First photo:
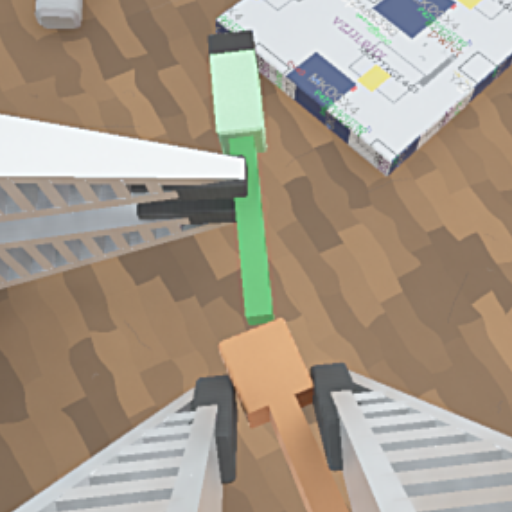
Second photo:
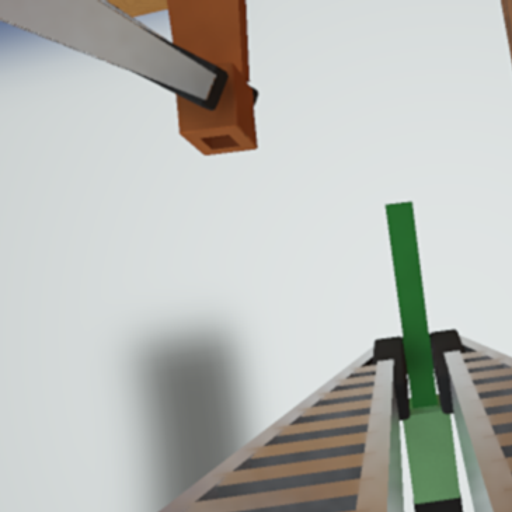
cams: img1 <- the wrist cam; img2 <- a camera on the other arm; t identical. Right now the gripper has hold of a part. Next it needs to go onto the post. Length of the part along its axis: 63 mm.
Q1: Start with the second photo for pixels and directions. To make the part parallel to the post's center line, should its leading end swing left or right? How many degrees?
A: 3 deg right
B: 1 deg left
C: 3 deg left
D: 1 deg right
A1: A
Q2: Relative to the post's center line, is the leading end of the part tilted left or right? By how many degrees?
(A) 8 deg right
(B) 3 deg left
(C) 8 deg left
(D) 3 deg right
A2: B
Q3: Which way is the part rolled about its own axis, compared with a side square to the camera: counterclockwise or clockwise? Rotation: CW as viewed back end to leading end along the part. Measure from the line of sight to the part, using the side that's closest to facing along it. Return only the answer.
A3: Clockwise
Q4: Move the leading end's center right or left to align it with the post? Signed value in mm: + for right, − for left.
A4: 34.3
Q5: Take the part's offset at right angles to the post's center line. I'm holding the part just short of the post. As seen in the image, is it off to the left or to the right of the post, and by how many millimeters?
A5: To the left, 34.3 mm
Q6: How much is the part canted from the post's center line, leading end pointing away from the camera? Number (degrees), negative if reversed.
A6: -17
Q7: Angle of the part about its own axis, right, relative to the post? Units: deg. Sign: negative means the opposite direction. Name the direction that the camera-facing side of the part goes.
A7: -4
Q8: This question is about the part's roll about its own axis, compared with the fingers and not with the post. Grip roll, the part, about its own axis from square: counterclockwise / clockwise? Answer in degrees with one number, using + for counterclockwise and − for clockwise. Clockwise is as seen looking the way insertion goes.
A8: 0
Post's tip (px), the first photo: (260, 319)
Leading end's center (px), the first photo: (252, 340)
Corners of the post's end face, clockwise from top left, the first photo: (245, 317), (271, 313), (274, 322), (249, 325)
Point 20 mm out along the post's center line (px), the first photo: (268, 406)
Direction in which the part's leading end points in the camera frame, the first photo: [-0.40, -0.88, 0.26]
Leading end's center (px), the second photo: (220, 142)
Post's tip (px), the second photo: (398, 202)
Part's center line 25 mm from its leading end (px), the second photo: (209, 26)
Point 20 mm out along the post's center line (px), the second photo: (385, 103)
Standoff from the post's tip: 16.2 mm
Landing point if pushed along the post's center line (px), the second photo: (235, 221)
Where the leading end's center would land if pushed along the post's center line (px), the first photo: (244, 256)
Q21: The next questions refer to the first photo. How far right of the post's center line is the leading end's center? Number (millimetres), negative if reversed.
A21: -2.0
